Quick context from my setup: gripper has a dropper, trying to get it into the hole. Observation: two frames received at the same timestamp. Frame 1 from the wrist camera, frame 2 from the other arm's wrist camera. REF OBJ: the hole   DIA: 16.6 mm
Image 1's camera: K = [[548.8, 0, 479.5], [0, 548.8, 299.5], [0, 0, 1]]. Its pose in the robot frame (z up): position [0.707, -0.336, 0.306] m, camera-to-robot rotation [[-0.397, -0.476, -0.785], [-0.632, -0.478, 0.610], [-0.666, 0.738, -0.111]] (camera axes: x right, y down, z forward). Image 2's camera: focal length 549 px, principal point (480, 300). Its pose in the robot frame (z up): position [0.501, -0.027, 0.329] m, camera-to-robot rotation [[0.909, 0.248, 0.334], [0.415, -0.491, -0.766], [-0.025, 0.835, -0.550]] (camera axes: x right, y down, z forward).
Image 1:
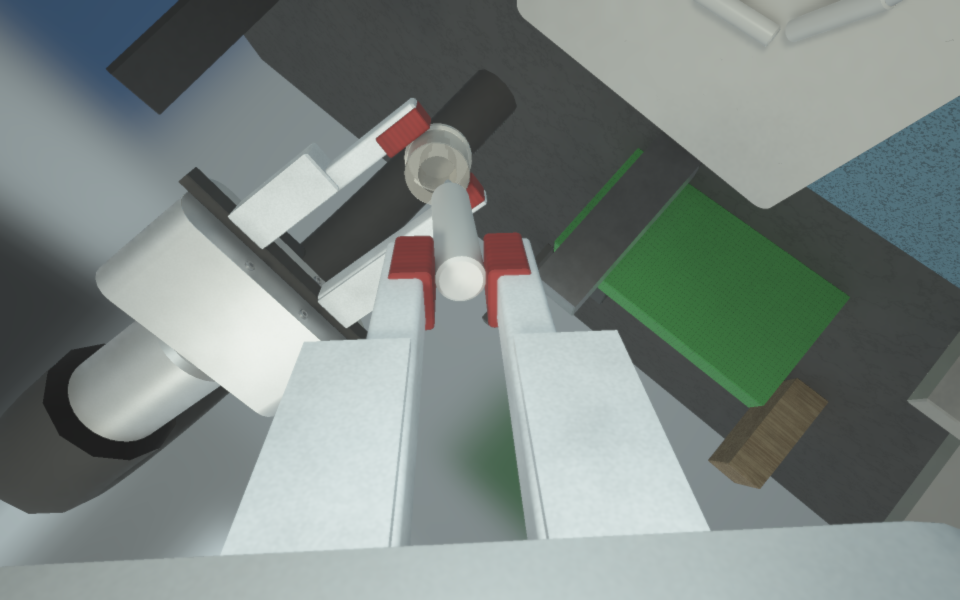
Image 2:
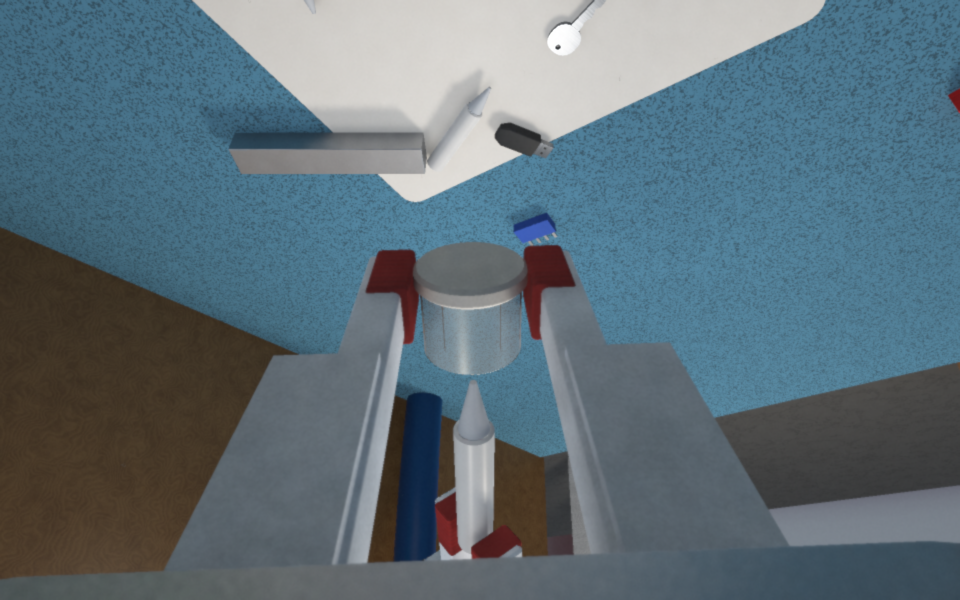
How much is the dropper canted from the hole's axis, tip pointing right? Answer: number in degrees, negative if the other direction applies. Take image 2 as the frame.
1

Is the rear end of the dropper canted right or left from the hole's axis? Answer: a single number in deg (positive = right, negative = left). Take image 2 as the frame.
-1

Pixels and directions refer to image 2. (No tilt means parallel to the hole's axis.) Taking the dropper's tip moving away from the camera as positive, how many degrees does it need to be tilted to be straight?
3°

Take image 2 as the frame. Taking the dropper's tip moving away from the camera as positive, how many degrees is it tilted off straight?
-3°

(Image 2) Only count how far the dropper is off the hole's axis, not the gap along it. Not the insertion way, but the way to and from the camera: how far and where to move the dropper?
5.5 mm closer to the camera

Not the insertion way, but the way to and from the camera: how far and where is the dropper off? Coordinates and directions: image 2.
5.5 mm too far from the camera
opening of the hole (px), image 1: (437, 175)
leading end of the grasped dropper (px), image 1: (447, 182)
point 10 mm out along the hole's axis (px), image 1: (437, 183)
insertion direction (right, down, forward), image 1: [-0.05, -0.52, 0.85]
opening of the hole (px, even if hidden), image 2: (472, 346)
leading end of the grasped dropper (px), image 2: (473, 382)
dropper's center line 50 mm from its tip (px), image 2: (474, 487)
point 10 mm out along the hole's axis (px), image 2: (473, 373)
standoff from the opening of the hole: 17.6 mm
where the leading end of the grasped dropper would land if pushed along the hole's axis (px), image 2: (471, 335)
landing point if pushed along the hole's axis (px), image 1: (447, 168)
